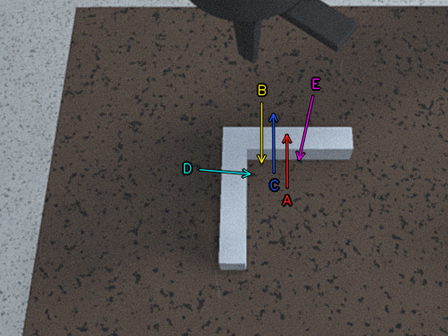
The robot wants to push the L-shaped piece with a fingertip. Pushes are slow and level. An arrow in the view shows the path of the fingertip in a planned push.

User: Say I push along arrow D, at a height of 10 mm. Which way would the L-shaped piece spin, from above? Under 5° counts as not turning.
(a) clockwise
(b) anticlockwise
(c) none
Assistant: c
